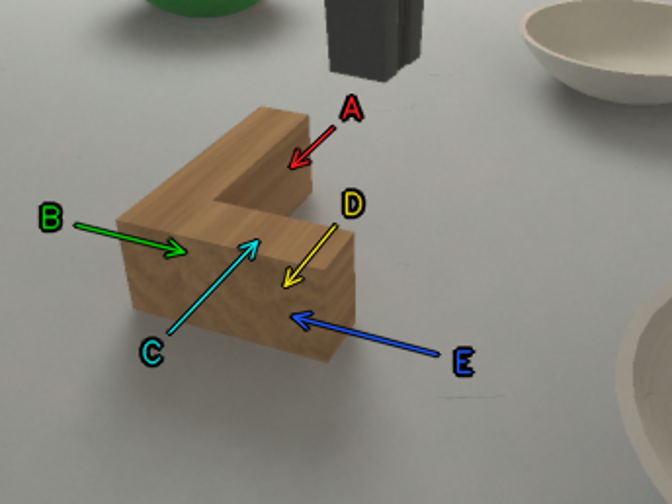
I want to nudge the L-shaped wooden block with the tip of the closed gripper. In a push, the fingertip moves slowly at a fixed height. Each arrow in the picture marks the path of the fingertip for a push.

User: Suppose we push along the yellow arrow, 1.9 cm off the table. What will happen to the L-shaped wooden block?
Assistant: It slides, and turns clockwise by about 25° (seen from above).
